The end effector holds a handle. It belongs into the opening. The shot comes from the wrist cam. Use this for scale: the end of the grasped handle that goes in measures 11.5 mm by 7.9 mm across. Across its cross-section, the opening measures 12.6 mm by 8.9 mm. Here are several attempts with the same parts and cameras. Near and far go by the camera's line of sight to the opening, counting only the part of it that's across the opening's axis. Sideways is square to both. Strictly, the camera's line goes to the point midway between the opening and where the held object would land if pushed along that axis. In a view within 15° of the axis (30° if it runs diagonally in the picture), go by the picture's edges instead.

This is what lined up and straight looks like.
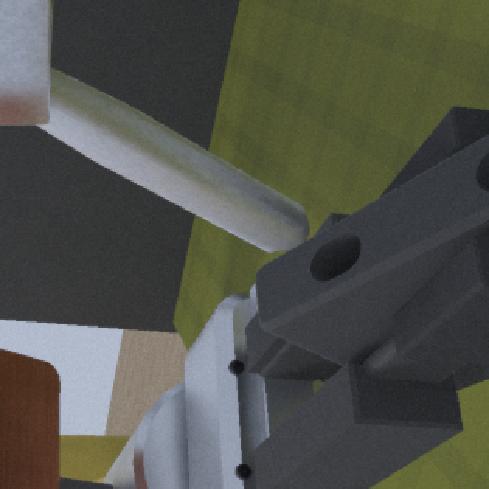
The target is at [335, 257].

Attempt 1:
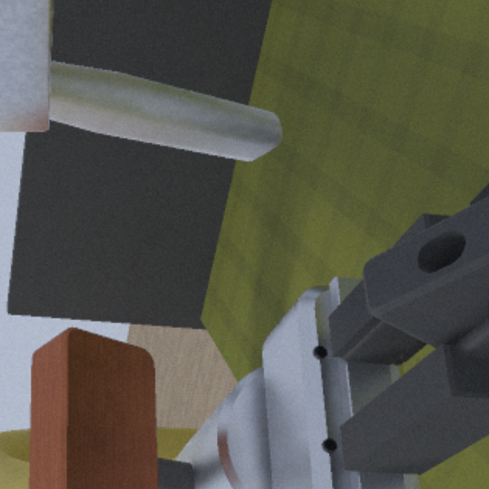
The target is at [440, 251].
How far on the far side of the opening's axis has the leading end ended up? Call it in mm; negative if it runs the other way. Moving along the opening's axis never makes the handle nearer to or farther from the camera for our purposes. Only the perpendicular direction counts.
4.6

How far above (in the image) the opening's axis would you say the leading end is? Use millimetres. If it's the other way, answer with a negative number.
0.9

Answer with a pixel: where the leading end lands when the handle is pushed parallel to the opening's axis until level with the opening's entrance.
[430, 240]

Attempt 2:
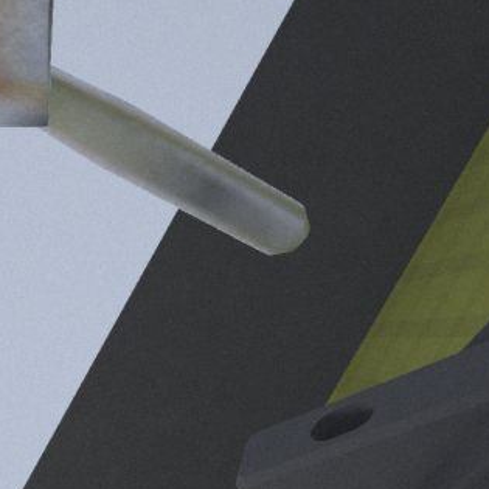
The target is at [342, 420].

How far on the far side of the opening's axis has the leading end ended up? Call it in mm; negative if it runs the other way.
31.7

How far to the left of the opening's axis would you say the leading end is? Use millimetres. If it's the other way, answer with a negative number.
-11.4

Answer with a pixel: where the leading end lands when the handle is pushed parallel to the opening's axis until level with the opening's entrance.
[354, 327]

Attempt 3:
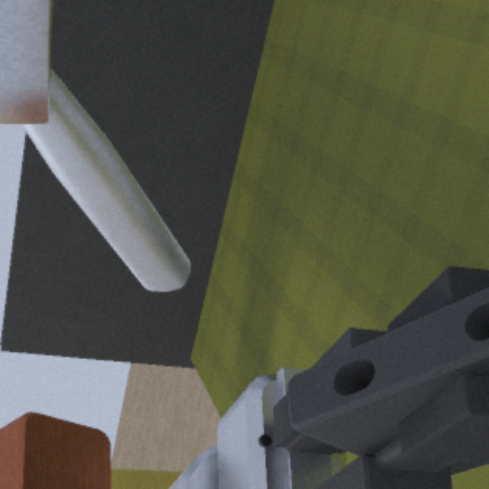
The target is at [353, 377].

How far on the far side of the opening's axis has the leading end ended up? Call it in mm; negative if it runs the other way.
0.8

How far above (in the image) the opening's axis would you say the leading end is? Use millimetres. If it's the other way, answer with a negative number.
1.8

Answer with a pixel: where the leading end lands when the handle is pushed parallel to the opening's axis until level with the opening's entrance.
[355, 370]
